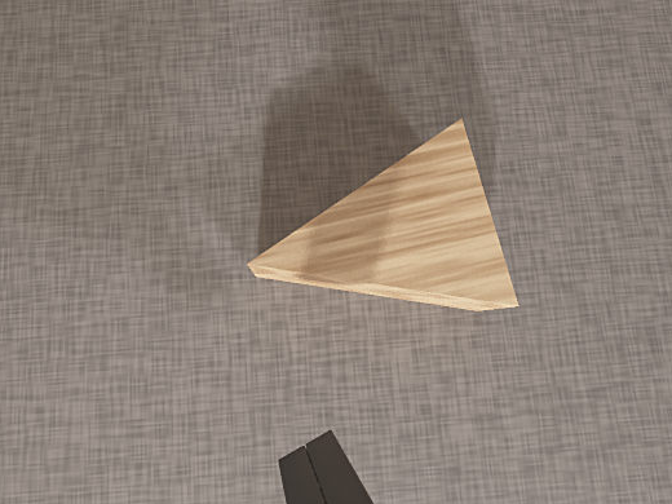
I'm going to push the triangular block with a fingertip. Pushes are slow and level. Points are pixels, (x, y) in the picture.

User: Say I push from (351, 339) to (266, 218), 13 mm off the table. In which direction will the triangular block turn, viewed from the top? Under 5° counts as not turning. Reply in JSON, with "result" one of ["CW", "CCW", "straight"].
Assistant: {"result": "CW"}
